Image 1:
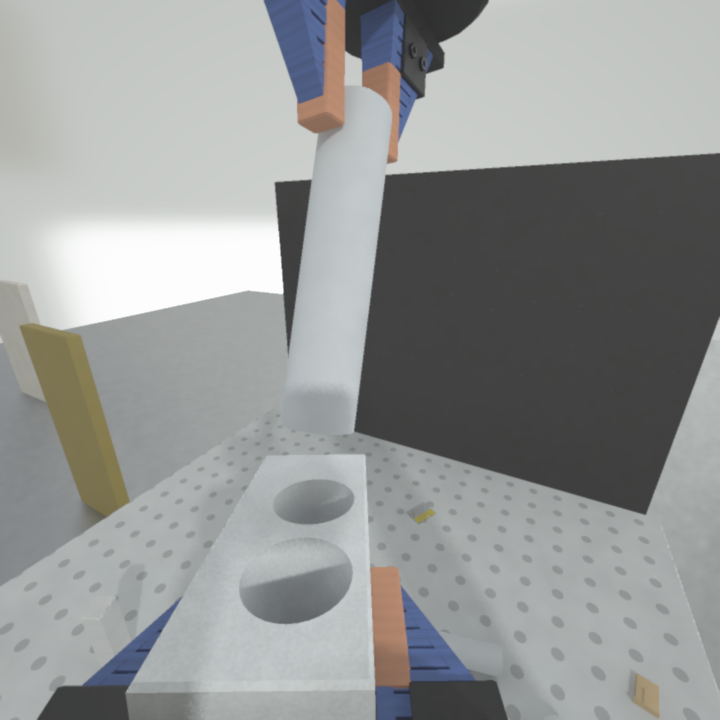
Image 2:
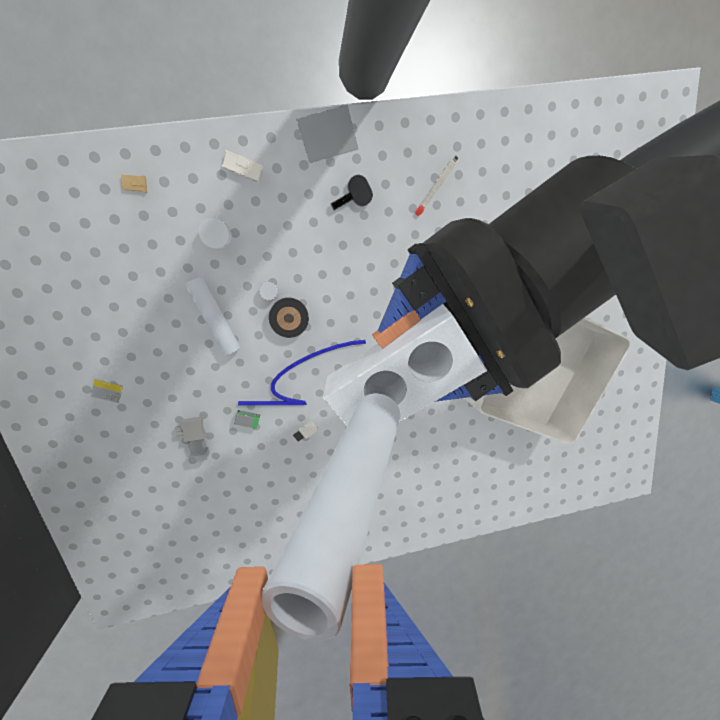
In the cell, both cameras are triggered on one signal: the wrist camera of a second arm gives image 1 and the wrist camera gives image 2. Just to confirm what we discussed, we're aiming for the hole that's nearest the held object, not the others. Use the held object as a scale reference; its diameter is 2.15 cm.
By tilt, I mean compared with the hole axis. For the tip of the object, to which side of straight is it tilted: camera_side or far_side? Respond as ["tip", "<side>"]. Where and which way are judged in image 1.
["tip", "camera_side"]

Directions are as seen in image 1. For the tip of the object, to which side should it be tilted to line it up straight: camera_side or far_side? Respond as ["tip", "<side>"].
["tip", "far_side"]

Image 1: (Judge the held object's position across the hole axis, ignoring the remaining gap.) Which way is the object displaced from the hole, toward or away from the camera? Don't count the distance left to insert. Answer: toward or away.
away

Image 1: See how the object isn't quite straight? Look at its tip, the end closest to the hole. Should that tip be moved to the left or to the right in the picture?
Right

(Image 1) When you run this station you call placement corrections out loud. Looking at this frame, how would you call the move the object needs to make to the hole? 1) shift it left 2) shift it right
1

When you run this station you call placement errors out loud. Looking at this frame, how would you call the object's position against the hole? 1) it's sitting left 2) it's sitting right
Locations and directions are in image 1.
2

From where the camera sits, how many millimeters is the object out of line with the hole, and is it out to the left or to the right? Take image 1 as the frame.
1.5 mm, to the right
